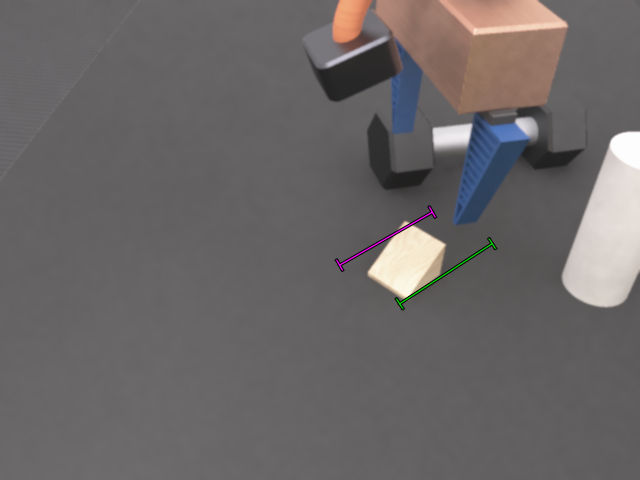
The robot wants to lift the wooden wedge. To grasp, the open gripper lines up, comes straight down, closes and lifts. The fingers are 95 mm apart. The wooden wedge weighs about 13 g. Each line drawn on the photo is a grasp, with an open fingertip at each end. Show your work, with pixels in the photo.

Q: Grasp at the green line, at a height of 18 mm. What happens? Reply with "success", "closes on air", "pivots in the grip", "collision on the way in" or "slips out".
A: Open fingertips: (399, 303) and (492, 243)
Way in: clear.
Between the pads: nothing. They close 5 mm to the side of it.
Answer: closes on air
